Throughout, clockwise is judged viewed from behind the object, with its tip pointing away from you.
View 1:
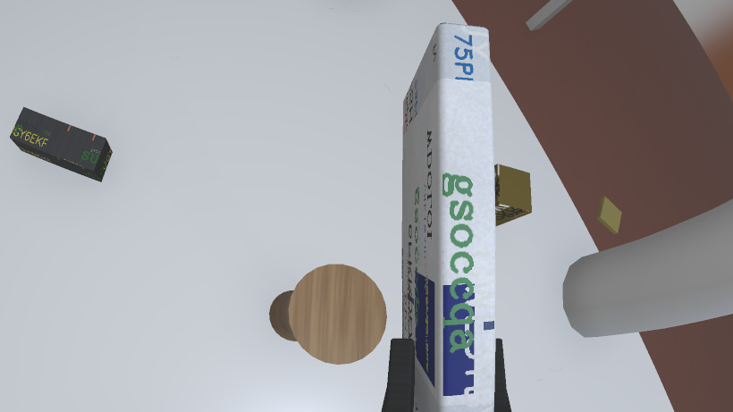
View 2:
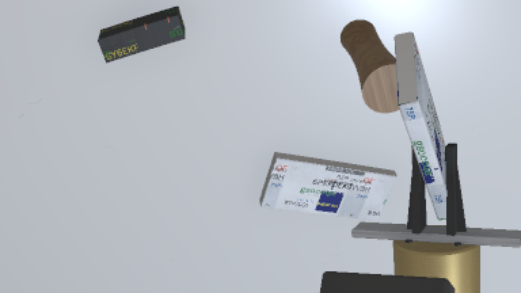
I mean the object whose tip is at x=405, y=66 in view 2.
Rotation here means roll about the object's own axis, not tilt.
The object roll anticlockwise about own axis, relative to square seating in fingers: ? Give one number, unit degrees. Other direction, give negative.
-12
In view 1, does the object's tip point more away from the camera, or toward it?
away
